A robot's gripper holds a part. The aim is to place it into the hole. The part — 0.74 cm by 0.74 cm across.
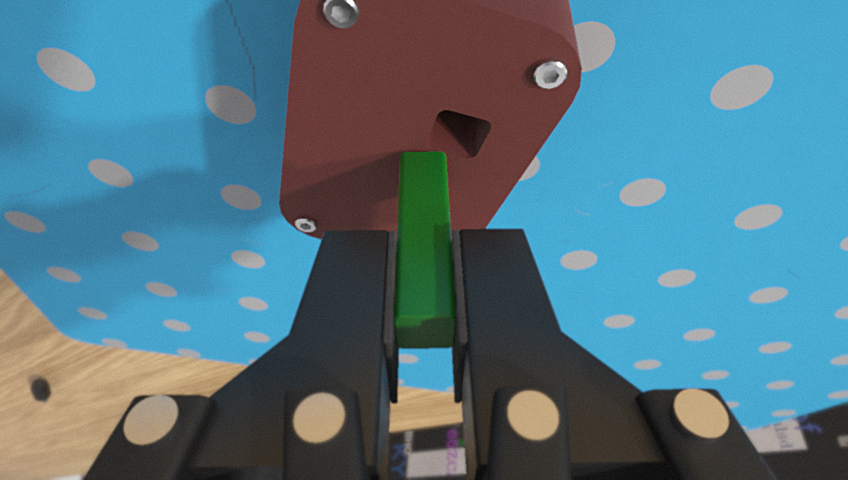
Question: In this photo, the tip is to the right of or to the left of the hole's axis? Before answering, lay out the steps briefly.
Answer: Tip at (423, 169), hole at (458, 135)
Gap along the axis ≈ 0.8 mm
Pushed straight in, it lands at (423, 165)
Its miss has a component of 32.7 px left
Scale that way ≈ 6.34 px/mm
Offset = 32.7 / 6.34 = 5.2 mm
=> left
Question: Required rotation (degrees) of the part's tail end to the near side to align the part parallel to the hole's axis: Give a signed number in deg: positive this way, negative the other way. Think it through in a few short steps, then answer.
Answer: Tip at (423, 169)
30 mm back along its center line: (425, 326)
If it were straight, that would be at (408, 342)
The difference has a component of 14.0 px to the near side
At about 3.26 px/mm, that's 14.0 / 3.26 = 4.3 mm
Its tail end leans asin(4.3 / 30) = 8° that way, so its tip points to the far side
=> -8
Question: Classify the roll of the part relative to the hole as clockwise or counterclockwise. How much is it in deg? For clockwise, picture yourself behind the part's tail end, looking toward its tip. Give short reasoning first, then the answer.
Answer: Across its tip, its midline runs from (400, 169) to (445, 168)
Matched to the hole, that would run from (401, 164) to (444, 174)
So it's rolled about 17° counterclockwise
=> 17° counterclockwise
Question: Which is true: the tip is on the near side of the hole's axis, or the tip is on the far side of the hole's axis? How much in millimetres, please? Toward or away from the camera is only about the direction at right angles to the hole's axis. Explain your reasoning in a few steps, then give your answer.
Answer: Tip at (423, 169), hole at (458, 135)
Gap along the axis ≈ 0.8 mm
Pushed straight in, it lands at (423, 165)
Its miss has a component of 31.9 px to the far side
Scale that way ≈ 4.52 px/mm
Offset = 31.9 / 4.52 = 7.1 mm
=> 7.1 mm to the far side
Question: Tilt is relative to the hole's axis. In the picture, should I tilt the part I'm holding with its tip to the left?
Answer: No
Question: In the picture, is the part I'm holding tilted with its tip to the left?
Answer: Yes
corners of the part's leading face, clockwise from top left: (399, 151), (446, 150), (445, 186), (401, 186)
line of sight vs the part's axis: 39°
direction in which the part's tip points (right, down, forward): [-0.01, -0.74, 0.68]
